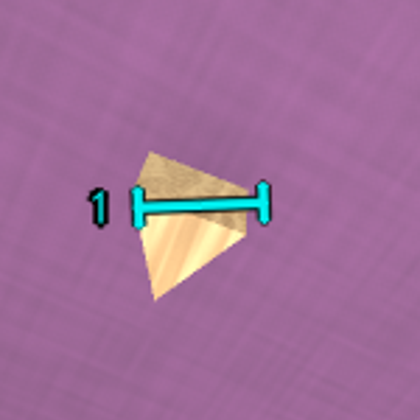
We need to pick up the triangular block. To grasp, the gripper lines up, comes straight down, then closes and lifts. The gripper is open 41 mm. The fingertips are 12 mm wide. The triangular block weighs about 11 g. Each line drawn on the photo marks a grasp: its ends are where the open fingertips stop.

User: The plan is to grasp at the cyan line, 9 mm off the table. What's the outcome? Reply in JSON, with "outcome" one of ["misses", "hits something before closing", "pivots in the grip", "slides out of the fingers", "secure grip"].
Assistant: {"outcome": "secure grip"}
